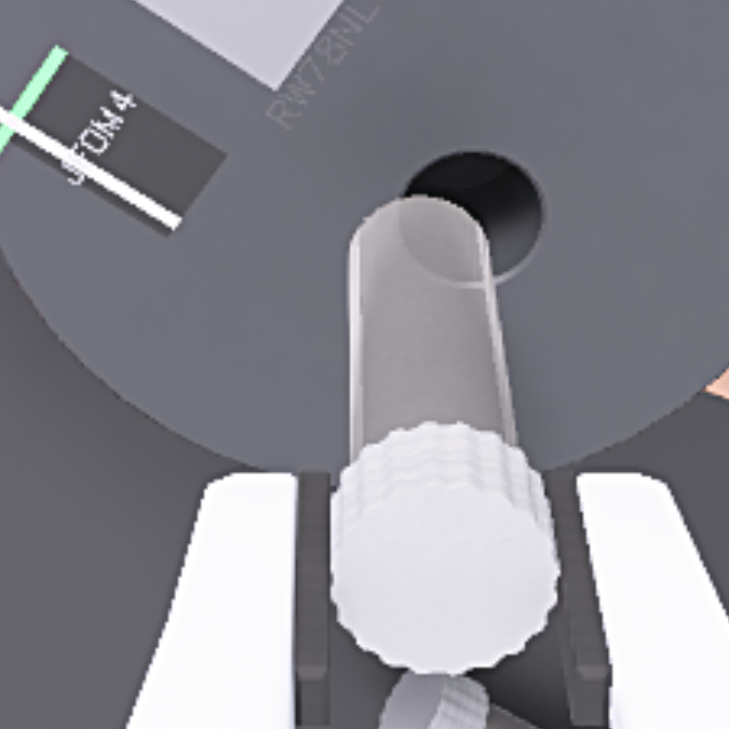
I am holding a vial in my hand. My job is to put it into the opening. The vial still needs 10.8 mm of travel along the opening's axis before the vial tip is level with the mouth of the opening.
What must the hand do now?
Move the vial 5 mm to the right and 3 mm away from the viewer. Then push it straight in.
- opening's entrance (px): (470, 220)
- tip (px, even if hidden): (418, 255)
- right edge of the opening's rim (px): (542, 212)
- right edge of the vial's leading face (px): (481, 248)
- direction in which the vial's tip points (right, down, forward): [0.00, -0.46, 0.89]
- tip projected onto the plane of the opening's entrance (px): (414, 198)
